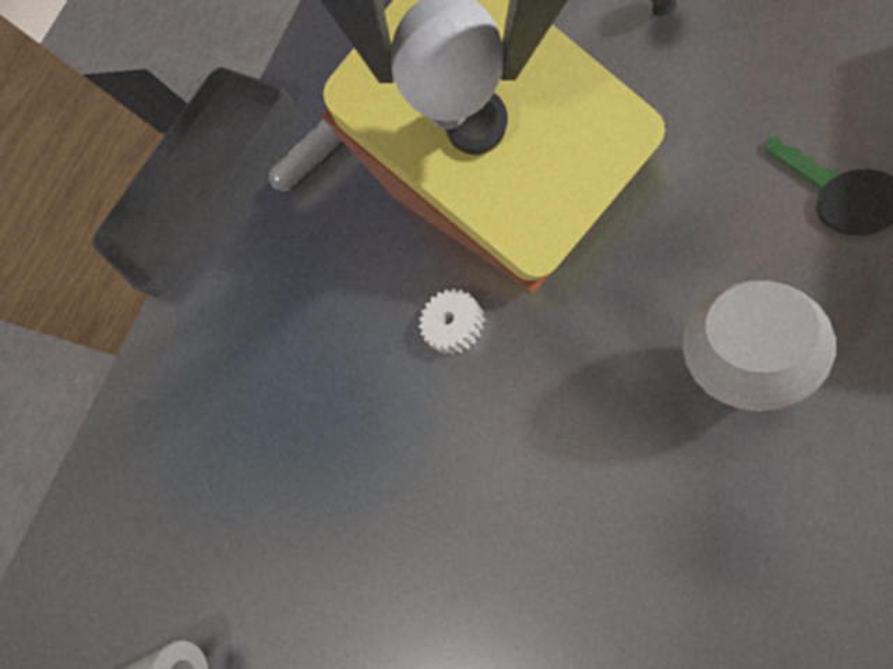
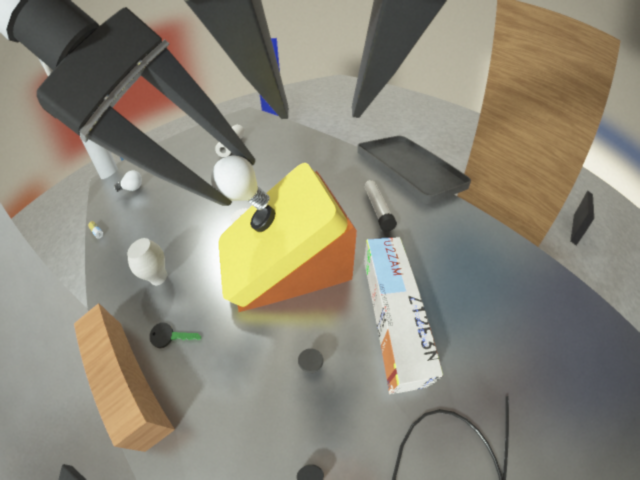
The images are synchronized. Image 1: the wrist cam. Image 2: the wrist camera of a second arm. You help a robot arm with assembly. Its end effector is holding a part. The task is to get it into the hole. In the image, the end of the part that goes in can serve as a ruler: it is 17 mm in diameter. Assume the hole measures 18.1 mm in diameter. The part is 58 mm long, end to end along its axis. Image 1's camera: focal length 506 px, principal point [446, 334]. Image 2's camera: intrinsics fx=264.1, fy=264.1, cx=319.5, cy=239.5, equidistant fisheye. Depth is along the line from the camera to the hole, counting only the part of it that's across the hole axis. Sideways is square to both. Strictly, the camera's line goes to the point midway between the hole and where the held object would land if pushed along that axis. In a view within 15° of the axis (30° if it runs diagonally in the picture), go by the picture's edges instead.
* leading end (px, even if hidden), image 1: [447, 109]
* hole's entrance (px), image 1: [476, 118]
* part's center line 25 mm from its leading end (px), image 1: [447, 80]
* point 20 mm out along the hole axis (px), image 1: [479, 96]
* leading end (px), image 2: [263, 202]
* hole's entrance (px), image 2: [260, 216]
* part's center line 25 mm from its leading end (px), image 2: [244, 187]
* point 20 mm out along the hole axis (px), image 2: [244, 204]
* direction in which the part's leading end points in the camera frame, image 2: [0.54, 0.46, 0.71]
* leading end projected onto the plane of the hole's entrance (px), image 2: [266, 205]
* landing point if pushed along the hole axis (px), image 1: [447, 114]

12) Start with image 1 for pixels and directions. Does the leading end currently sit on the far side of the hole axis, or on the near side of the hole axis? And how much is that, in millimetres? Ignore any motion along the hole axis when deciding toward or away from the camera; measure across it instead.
far side, 0.9 mm

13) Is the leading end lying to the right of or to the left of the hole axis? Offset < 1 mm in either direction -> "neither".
left
